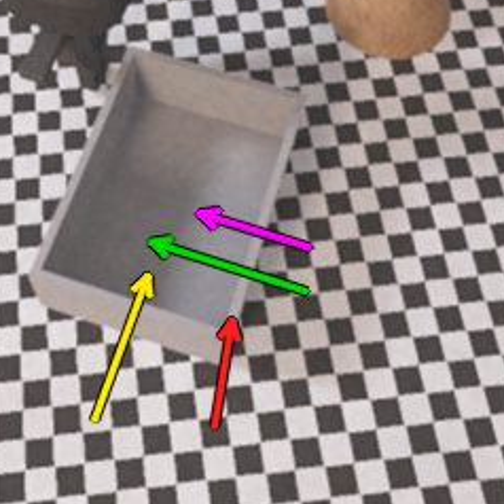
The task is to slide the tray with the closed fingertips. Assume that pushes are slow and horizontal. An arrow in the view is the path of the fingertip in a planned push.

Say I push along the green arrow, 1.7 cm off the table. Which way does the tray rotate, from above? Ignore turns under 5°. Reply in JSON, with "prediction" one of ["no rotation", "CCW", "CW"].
{"prediction": "CW"}
